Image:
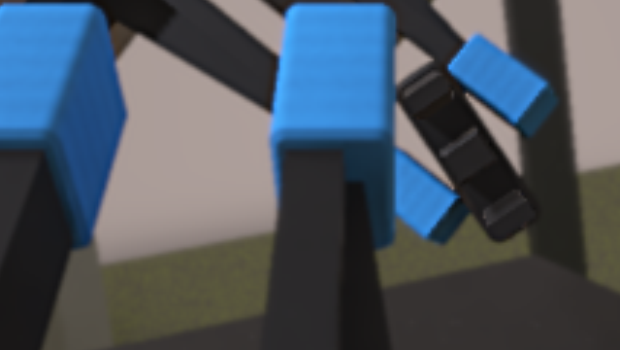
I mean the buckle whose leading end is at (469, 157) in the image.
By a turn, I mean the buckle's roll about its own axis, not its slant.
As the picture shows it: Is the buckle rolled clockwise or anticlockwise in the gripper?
Clockwise
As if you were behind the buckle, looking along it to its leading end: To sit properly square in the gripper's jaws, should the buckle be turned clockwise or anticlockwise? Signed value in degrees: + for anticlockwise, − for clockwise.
-18
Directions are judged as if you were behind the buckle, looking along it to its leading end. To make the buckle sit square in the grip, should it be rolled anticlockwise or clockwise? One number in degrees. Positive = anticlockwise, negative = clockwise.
-18
